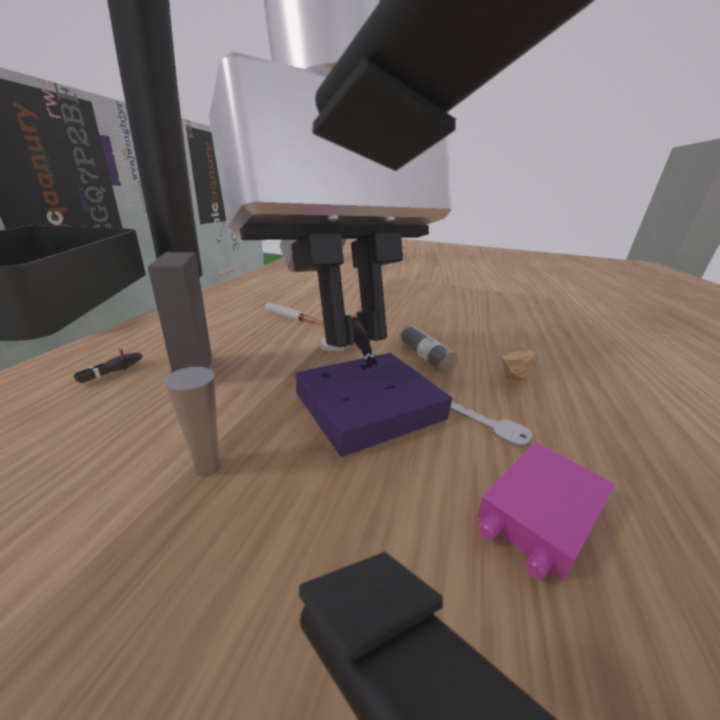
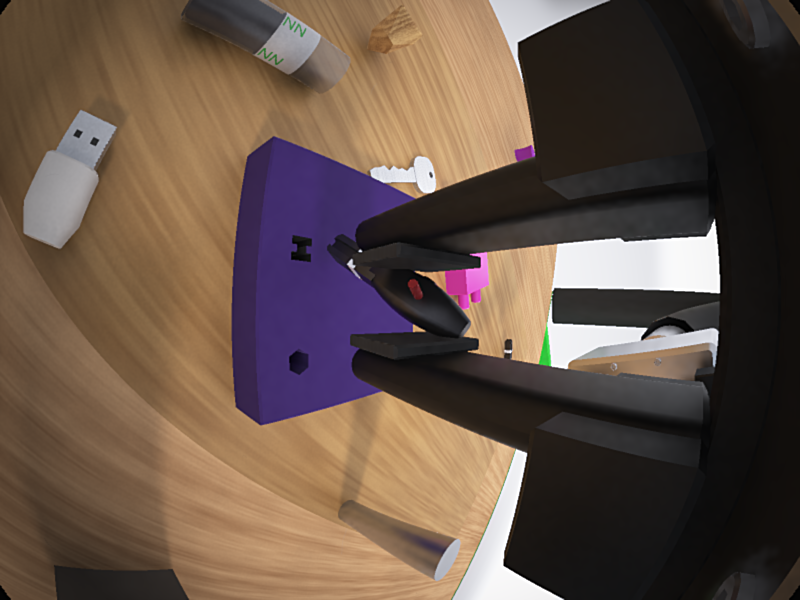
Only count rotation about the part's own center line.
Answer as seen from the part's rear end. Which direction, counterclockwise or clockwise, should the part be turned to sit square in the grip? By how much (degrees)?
26° counterclockwise
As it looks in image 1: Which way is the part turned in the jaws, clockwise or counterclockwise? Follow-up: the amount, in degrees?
26° clockwise
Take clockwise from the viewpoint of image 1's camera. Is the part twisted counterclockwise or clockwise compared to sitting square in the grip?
Clockwise
